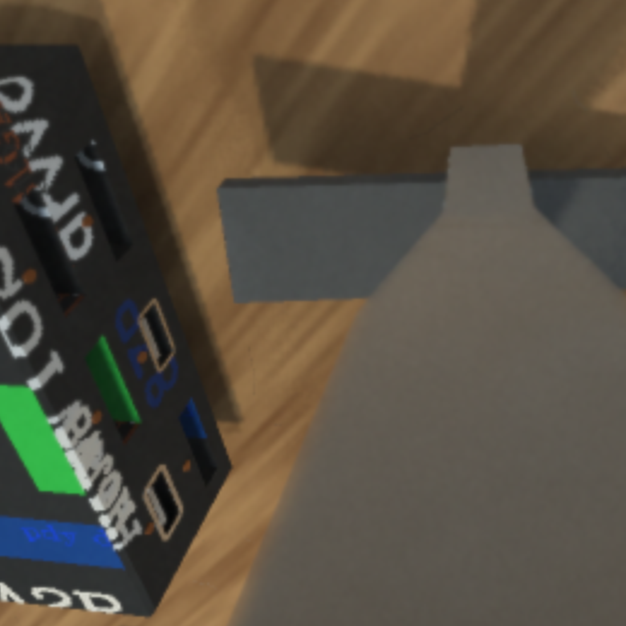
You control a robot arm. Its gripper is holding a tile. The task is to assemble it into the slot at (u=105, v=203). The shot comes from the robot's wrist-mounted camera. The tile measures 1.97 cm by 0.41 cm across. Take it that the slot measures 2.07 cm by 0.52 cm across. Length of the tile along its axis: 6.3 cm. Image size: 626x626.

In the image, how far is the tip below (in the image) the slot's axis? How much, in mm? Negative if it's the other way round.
5
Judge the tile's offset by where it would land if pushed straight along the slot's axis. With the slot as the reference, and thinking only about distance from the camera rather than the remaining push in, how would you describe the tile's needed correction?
Further from the camera
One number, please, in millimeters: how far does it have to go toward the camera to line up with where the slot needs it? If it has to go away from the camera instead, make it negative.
-3 mm
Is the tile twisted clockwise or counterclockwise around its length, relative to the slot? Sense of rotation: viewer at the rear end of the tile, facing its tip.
Clockwise
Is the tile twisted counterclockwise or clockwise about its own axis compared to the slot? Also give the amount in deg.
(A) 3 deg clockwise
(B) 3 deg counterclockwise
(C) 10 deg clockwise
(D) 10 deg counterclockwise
C
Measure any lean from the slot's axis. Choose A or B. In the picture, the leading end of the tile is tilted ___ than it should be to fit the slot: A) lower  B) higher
A
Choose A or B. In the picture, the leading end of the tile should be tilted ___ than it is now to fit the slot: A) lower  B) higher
B
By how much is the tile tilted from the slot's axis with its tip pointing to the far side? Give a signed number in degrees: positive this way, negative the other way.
-11
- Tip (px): x=228, y=241
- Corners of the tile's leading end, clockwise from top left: x=223, y=178, x=240, y=290, x=233, y=303, x=215, y=188
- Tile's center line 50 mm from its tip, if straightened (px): x=546, y=253
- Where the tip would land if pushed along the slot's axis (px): x=89, y=236
